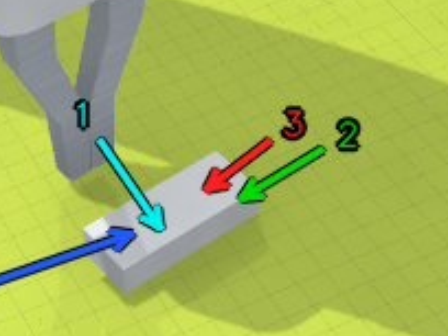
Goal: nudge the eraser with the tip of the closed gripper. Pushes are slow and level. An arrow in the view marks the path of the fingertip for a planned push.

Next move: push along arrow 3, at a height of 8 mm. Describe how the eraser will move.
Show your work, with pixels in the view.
The push goes from [268, 141] to [207, 188].
In the view, it goes mostly left.
The center of mass is at [171, 220].
The push's line passes through the center of mass.
Pushing left, through the center of mass, slides it with almost no turn.
Answer: It slides along with almost no turn.
